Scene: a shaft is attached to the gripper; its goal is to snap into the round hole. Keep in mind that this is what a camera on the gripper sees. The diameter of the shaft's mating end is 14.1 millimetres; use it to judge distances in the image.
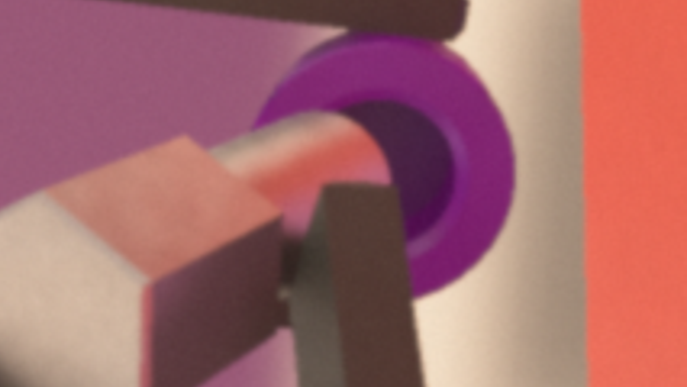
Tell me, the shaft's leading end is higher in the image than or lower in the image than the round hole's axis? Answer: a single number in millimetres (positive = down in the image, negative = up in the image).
-1.6

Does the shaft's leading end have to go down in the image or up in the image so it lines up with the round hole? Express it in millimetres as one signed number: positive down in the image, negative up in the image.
1.6

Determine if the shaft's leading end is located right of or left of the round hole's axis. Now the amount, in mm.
Left, 4.9 mm

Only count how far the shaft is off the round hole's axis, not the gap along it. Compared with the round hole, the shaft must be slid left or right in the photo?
Right

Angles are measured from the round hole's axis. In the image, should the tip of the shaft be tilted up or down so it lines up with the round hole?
down

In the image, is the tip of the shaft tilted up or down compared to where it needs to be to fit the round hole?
up

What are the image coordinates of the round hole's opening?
(376, 177)

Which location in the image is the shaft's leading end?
(323, 183)

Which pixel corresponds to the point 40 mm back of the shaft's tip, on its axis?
(109, 293)

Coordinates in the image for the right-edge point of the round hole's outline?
(456, 180)

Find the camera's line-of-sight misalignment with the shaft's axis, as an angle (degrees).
25.8 deg

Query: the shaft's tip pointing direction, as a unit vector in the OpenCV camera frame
[0.55, -0.26, 0.79]

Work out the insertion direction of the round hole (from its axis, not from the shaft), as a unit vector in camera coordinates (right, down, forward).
[0.23, -0.24, 0.94]

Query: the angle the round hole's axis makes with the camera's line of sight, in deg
9.8 deg

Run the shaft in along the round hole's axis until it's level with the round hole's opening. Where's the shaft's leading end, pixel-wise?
(328, 160)
